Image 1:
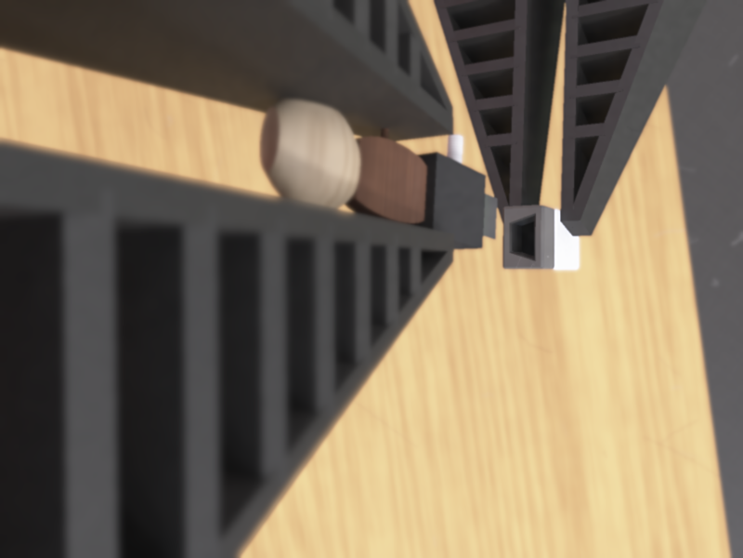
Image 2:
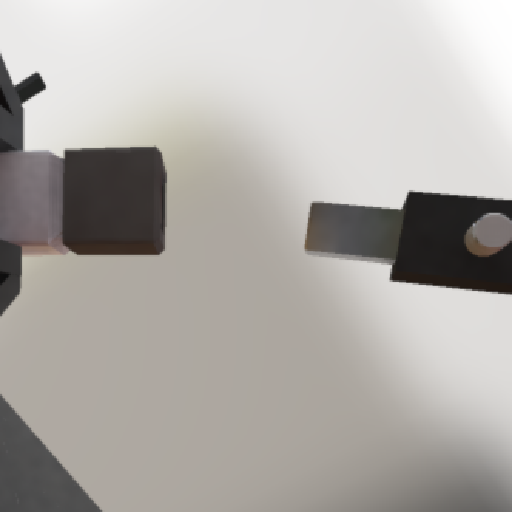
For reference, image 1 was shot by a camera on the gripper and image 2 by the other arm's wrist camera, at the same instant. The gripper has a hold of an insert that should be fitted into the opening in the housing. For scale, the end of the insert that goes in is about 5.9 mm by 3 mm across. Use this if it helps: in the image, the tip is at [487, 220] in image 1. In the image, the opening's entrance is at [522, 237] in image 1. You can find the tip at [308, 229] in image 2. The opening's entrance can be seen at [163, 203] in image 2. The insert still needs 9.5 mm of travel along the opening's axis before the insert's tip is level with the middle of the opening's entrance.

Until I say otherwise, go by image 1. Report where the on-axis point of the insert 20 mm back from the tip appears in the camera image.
[407, 190]

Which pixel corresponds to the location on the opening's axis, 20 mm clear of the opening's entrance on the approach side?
[474, 230]

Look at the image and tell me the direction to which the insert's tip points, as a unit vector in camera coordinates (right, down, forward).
[0.61, 0.10, 0.78]

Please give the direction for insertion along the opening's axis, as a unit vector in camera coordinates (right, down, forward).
[0.51, -0.01, 0.86]

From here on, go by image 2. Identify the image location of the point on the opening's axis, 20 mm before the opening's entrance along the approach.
[478, 198]

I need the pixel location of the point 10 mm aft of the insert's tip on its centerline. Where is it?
[478, 247]

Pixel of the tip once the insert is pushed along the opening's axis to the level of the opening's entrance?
[161, 231]

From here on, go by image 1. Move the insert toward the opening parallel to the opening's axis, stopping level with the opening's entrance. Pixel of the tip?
[508, 224]

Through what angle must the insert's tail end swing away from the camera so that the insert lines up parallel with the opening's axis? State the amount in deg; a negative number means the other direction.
-8.7

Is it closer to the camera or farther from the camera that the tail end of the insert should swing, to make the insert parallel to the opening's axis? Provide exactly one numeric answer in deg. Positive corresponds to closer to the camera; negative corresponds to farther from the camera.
8.7

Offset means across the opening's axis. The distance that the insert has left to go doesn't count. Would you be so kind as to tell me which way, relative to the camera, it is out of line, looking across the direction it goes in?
Away from the camera

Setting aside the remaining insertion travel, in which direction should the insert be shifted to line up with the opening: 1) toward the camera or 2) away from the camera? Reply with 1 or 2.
1
